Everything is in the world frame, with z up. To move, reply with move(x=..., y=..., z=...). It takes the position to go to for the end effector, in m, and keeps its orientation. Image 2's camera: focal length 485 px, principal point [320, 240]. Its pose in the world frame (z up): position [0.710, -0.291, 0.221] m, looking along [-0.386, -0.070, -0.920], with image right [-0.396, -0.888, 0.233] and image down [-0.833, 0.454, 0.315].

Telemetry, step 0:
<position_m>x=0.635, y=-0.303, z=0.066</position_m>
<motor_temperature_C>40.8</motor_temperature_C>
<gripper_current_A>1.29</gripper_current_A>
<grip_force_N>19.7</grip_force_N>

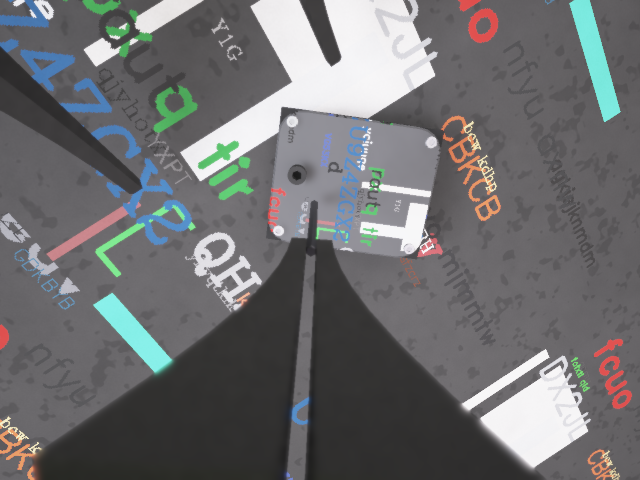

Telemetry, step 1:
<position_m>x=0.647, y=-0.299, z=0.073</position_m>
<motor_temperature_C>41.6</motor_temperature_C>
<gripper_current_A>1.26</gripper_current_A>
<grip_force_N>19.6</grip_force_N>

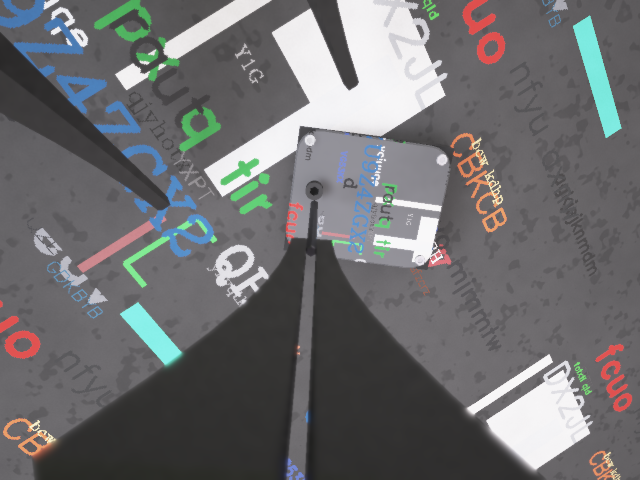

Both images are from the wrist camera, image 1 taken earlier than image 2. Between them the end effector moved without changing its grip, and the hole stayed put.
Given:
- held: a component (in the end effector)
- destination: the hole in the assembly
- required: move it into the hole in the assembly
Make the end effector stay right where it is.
move(x=0.647, y=-0.299, z=0.073)
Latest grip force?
19.6 N
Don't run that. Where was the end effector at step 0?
x=0.635, y=-0.303, z=0.066
